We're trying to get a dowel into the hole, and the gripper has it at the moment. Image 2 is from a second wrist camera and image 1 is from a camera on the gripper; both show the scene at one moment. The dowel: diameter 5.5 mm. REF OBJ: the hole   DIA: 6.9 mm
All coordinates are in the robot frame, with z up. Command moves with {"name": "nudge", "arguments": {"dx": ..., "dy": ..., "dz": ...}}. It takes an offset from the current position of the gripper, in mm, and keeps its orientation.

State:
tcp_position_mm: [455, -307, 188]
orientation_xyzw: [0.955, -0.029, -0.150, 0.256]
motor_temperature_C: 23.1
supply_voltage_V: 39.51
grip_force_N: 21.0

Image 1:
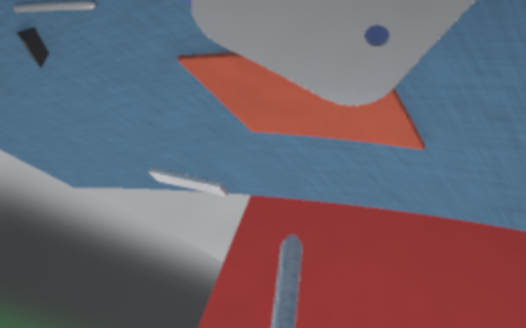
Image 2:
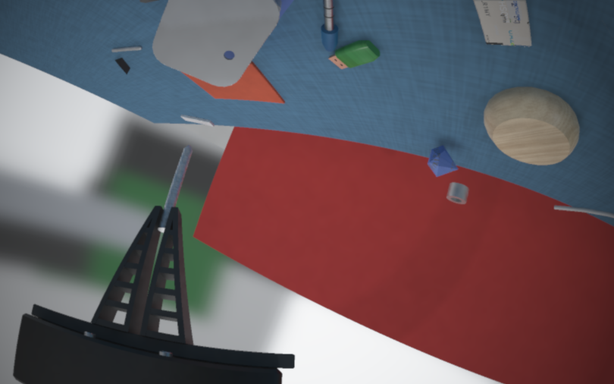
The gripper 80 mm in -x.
{"name": "nudge", "arguments": {"dx": -80, "dy": 0, "dz": 0}}
